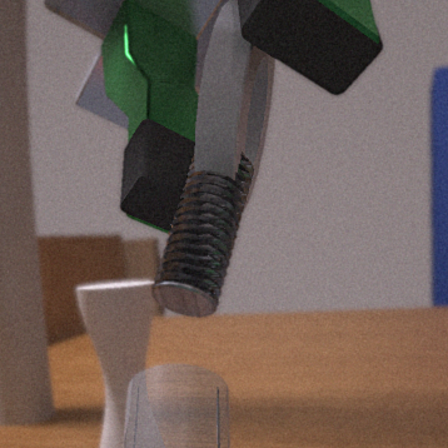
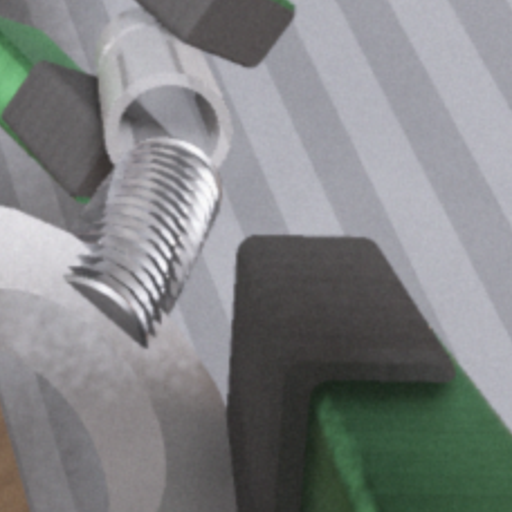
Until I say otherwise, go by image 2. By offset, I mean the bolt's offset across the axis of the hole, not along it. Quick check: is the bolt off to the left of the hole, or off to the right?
It's off to the left.

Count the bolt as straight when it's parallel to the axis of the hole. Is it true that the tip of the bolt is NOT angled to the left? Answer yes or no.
yes

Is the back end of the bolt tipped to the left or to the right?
left

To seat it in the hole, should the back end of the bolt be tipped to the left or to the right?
right

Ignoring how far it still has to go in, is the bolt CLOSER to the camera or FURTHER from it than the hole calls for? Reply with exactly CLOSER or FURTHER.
CLOSER

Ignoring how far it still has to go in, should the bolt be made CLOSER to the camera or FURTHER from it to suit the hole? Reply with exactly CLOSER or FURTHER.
FURTHER

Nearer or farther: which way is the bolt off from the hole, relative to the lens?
Nearer
